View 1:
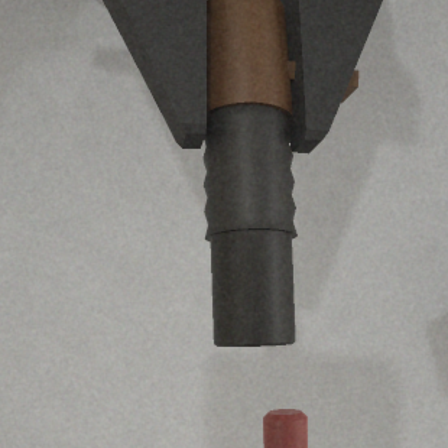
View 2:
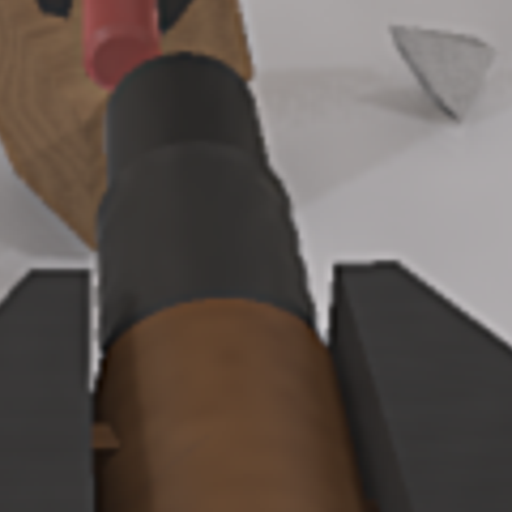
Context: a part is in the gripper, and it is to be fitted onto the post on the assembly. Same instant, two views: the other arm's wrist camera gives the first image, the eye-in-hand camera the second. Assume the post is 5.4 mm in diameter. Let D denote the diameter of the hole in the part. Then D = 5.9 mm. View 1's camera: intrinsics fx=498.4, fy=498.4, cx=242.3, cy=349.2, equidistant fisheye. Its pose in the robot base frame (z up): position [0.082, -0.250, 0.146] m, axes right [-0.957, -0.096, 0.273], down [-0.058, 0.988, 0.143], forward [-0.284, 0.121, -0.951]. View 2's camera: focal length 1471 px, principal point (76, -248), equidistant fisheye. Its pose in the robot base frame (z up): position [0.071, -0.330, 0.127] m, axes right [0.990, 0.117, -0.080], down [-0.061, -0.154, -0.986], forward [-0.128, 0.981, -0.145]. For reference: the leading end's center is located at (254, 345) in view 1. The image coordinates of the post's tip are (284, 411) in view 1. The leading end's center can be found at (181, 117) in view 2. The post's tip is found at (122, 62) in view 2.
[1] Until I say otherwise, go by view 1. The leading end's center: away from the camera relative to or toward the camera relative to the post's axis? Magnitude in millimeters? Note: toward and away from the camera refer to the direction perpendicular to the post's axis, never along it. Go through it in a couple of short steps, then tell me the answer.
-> View 1: leading end at (254, 345), post at (284, 411)
View 2: leading end at (181, 117), post at (122, 62)
Let g be the gap along the axis, d the offset away from view 1's camera, and s the offset to the right in view 1
s ≈ -3.4 mm
In view 1 it looks 7.9 mm out along the axis: 0.98 g + 0.18 d = 7.9
In view 2 it looks 3.7 mm out along the axis: 0.45 g + 0.85 d - 0.27 s = 3.7
Solving: g = 8.3 mm, d = -1.1 mm
Final answer: Toward, 1.1 mm
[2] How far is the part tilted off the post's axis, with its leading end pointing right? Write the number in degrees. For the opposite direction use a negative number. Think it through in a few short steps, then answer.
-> Leading end at (254, 345)
30 mm back along its center line: (246, 104)
If it were straight, that would be at (246, 104)
The difference has a component of 0.0 px right
At about 8.04 px/mm, that's 0.0 / 8.04 = 0.0 mm
Its rear end leans asin(0.0 / 30) = 0° that way
Final answer: 0
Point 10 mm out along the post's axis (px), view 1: (282, 328)
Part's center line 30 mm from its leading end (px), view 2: (219, 428)
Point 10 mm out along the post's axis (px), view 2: (126, 133)
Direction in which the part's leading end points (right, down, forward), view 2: [0.00, -0.25, 0.97]
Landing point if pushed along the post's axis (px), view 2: (173, 60)
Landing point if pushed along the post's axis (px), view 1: (256, 414)
